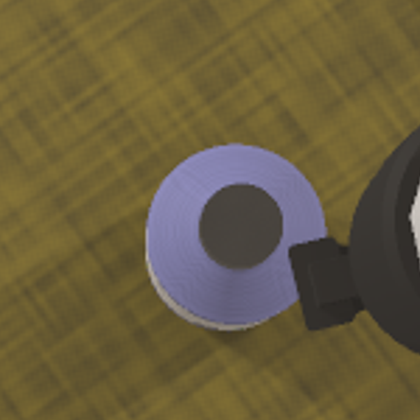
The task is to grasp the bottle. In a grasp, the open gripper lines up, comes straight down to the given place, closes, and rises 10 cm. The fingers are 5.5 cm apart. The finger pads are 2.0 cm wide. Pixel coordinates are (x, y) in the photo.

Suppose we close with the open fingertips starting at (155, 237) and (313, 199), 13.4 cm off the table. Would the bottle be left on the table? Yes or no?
No
